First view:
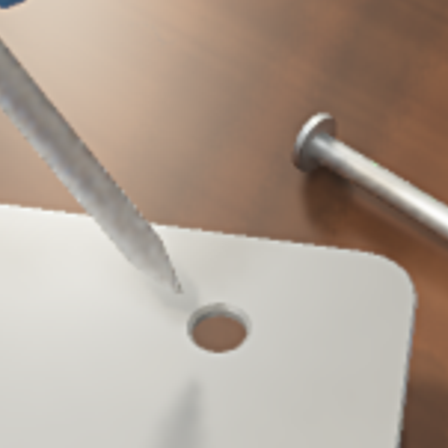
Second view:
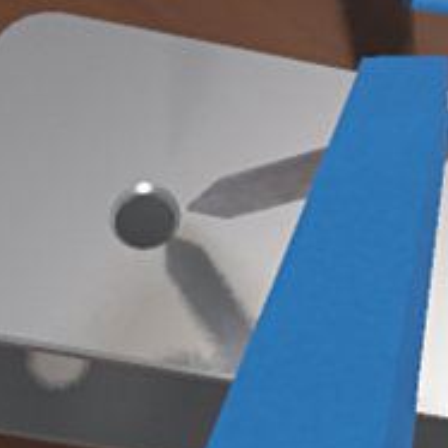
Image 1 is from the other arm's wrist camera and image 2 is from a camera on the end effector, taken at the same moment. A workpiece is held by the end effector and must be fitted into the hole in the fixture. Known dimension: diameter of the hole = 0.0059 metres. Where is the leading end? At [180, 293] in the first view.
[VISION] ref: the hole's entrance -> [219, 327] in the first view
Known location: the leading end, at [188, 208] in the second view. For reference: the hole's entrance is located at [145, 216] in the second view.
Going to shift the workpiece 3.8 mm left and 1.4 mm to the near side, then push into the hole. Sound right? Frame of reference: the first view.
No. That move goes the wrong way. Tilt the workpiece's rear end 31 deg right and 17 deg to the near side, pivoting on its leading end. Move the workpiece 3.8 mm right and 1.4 mm to the near side. Then guide it straight in.
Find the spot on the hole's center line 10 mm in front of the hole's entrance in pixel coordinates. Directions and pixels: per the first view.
[216, 263]
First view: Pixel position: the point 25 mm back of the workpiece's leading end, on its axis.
[23, 102]
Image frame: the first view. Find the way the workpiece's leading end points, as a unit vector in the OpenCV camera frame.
[0.49, 0.65, 0.58]
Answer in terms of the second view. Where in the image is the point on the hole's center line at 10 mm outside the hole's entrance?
[153, 168]
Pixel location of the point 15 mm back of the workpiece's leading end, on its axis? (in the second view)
[288, 180]
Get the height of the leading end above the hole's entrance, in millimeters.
4.3 mm
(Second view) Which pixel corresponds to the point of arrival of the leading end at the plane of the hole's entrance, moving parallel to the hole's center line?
[184, 228]
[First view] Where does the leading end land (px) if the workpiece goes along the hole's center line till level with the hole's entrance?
[182, 319]
